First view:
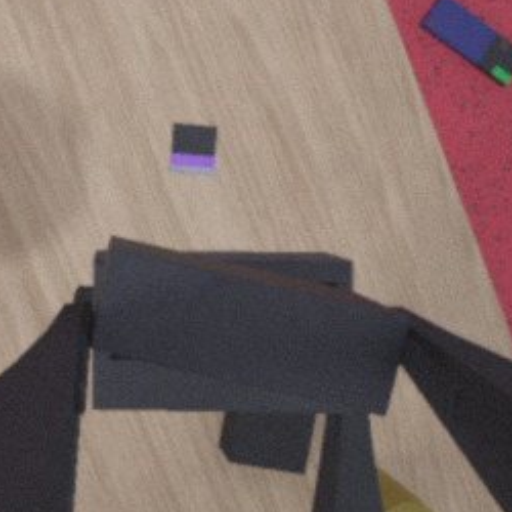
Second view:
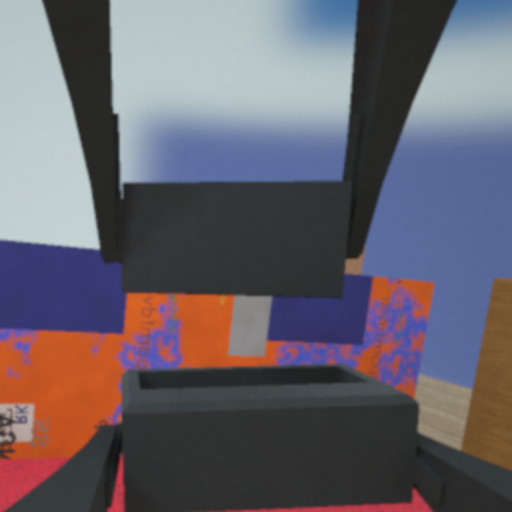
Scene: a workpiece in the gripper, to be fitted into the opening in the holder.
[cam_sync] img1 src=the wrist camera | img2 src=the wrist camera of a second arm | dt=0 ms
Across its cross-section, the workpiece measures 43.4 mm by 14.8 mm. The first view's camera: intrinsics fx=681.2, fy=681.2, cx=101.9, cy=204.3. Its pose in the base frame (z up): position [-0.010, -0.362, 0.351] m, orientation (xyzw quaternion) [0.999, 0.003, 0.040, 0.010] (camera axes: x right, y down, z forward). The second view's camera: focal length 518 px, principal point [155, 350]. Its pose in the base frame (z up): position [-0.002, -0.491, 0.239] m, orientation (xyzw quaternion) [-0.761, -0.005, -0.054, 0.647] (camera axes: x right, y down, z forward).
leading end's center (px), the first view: [222, 304]
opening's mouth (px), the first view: [222, 321]
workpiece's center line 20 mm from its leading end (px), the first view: [247, 330]
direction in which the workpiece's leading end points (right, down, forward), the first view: [0.00, -0.04, 1.00]
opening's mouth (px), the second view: [246, 376]
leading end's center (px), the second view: [229, 293]
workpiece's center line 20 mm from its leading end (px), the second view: [233, 195]
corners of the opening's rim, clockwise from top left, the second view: [137, 371], [337, 365], [370, 382], [139, 389]
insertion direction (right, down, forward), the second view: [0.02, 0.98, 0.17]
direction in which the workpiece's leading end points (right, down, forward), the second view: [-0.01, 0.98, 0.18]
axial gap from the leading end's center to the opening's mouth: 16.9 mm
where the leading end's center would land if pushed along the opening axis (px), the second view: [228, 370]
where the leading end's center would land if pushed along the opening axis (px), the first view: [210, 289]

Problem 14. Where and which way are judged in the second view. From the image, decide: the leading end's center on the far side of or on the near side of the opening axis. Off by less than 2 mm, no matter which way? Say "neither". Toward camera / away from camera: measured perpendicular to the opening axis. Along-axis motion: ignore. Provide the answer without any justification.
far side

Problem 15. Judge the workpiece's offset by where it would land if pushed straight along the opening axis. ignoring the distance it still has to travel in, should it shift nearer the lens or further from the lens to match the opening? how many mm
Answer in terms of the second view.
nearer the lens, 5.6 mm

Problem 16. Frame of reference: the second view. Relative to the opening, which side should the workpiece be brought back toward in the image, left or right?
Right

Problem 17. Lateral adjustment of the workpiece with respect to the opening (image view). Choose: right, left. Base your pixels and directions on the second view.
Right

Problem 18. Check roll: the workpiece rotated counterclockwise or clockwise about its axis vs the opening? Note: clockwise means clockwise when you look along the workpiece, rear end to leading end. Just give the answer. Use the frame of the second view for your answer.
clockwise

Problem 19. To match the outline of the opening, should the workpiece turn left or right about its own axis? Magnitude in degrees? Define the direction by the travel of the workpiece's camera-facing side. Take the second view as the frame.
right, 13°

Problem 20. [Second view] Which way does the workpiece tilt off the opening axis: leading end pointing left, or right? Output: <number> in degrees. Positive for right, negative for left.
-2

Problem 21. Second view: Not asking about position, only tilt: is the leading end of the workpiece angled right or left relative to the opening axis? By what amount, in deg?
left, 2°

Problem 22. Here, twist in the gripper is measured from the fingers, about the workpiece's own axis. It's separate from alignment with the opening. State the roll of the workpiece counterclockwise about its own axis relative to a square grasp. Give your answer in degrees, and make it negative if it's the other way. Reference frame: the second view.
-13
